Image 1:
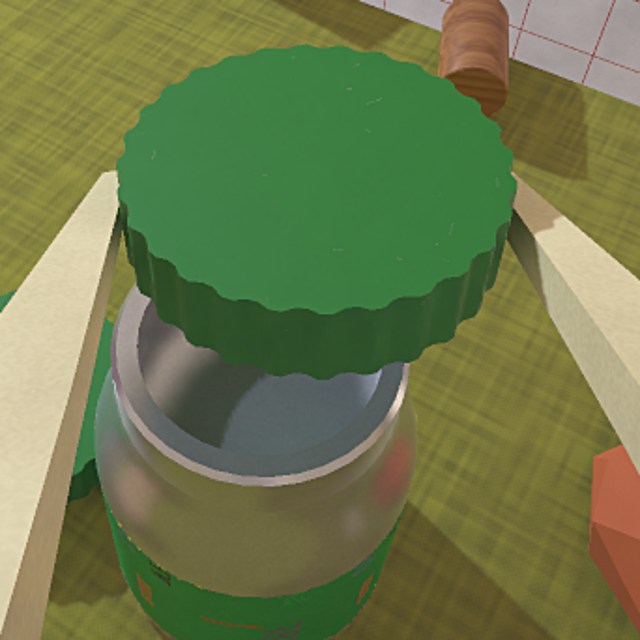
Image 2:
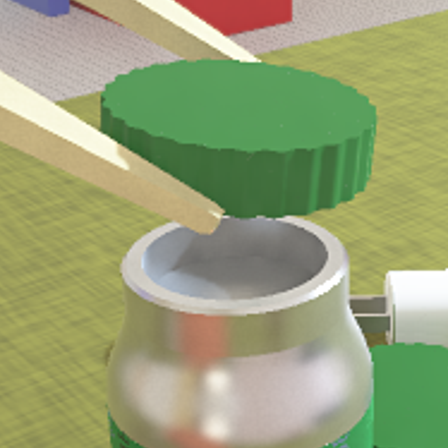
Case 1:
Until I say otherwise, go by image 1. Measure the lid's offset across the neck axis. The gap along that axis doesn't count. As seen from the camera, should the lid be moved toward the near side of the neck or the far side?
near

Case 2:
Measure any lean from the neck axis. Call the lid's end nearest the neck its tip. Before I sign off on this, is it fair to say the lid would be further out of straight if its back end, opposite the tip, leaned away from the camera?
Yes

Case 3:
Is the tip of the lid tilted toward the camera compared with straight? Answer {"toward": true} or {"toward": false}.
{"toward": true}

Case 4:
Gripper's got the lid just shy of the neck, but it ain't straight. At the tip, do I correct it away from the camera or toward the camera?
Away

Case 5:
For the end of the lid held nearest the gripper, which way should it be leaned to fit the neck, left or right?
right

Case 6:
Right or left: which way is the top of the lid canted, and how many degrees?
Left, 3 degrees

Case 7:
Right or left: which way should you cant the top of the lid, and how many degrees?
Right, 3 degrees

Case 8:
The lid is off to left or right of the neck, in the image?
Right

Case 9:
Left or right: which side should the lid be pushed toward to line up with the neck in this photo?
left

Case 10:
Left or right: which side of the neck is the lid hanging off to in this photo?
right
